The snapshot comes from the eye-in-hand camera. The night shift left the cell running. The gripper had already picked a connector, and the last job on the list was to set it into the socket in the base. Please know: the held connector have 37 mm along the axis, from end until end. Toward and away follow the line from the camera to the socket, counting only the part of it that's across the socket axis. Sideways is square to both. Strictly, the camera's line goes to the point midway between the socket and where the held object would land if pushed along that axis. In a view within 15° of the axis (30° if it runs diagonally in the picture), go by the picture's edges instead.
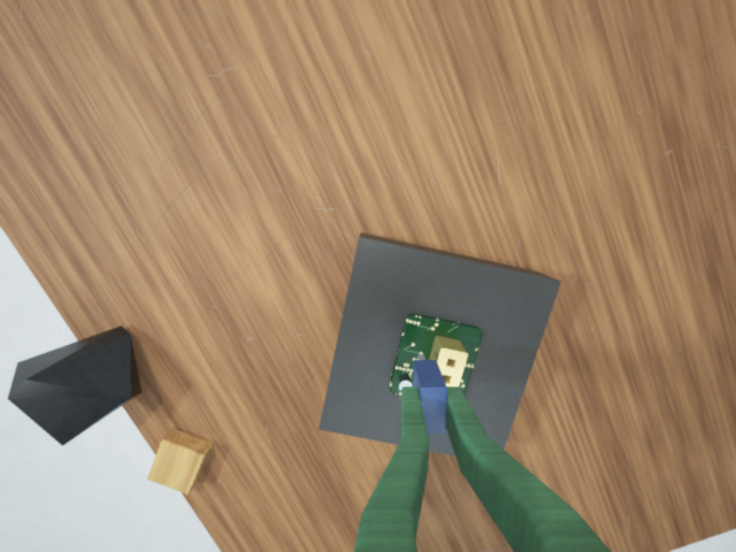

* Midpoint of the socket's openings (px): x=448, y=371
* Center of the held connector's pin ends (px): x=420, y=365
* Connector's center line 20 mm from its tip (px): x=426, y=386
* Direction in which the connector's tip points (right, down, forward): [0.01, -0.18, 0.98]

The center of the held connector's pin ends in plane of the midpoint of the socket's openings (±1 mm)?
Yes
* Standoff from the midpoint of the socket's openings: 0 mm
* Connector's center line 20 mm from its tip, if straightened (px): x=427, y=388

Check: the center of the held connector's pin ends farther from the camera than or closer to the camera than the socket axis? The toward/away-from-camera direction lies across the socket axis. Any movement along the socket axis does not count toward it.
Closer

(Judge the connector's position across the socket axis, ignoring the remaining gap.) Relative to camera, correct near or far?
Far

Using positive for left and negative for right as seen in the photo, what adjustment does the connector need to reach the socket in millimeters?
-11 mm

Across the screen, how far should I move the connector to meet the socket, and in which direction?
11 mm to the right

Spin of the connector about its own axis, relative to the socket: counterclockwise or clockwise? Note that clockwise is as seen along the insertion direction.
Counterclockwise
